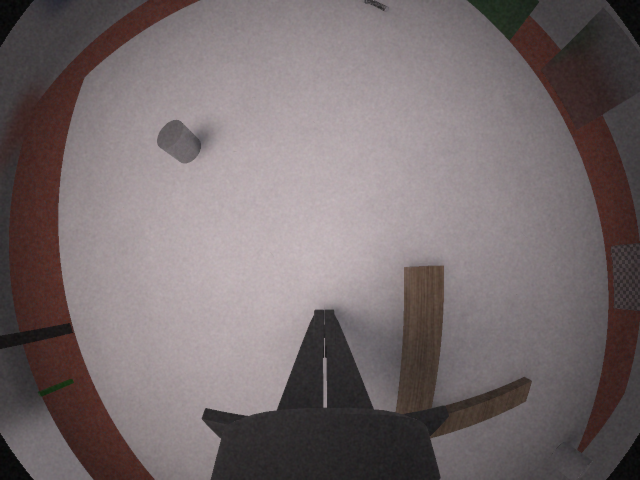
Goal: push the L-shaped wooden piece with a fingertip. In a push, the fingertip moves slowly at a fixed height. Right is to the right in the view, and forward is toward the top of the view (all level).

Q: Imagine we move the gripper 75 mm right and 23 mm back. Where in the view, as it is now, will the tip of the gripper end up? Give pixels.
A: [435, 342]

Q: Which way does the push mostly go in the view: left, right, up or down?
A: right

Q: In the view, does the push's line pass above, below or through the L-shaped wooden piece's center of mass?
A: Above it

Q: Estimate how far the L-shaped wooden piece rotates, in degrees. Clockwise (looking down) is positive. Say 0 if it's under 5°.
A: 11

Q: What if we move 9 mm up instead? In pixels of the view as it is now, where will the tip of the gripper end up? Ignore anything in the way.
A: [324, 319]
